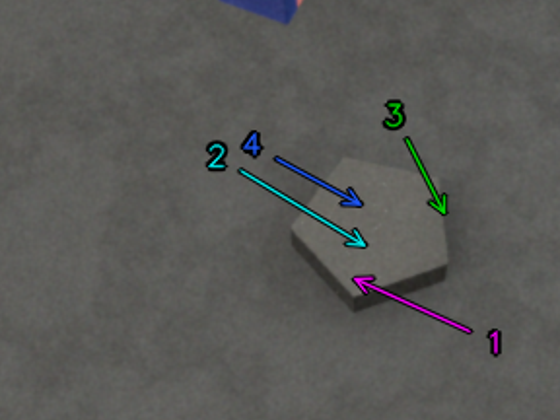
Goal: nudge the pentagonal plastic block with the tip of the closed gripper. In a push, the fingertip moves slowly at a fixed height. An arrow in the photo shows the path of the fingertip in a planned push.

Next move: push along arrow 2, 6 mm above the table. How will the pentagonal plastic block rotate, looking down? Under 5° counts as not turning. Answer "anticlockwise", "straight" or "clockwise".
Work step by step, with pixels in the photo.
The push goes from [240, 170] to [364, 245].
In the photo, it goes mostly right.
The center of mass is at [374, 232].
The push's line passes below the center of mass.
Pushing right, below the center of mass, turns it counterclockwise.
Answer: anticlockwise
